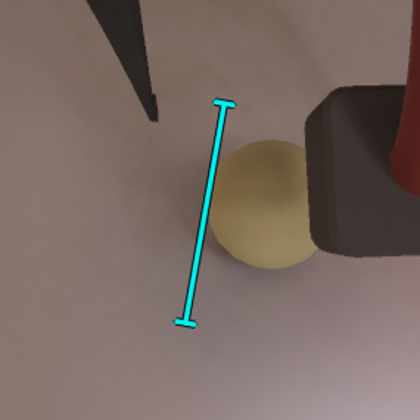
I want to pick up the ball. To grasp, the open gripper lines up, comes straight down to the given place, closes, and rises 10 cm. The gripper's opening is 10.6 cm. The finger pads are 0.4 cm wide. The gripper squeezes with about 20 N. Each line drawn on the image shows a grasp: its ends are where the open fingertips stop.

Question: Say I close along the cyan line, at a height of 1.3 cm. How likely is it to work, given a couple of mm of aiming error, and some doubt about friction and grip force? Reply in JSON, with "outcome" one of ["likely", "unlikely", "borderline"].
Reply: {"outcome": "unlikely"}
